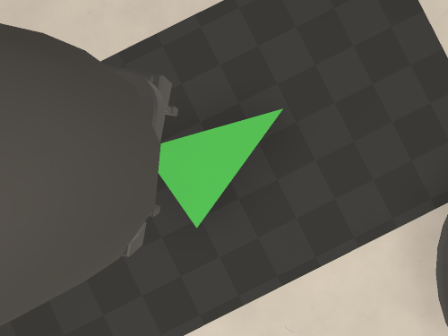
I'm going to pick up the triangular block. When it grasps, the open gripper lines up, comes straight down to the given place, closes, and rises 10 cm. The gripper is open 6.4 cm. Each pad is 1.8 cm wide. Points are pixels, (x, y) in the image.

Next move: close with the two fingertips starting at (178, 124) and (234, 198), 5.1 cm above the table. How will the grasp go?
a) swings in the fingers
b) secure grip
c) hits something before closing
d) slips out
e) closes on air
e
